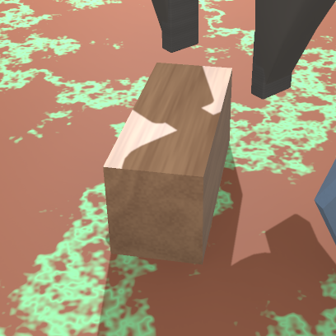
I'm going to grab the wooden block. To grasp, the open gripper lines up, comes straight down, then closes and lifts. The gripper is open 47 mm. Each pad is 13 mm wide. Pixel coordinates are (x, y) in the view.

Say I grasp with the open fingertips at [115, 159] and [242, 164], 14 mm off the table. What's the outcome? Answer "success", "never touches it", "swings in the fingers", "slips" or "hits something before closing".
success
